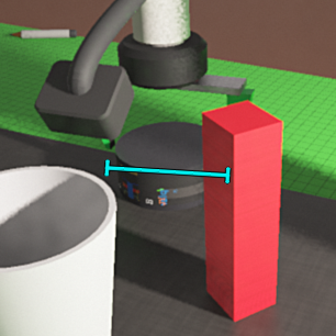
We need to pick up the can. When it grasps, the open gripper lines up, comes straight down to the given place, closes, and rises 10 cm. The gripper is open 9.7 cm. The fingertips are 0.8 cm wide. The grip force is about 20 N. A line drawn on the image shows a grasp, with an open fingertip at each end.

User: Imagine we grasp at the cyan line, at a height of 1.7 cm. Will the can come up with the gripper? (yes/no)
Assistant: yes
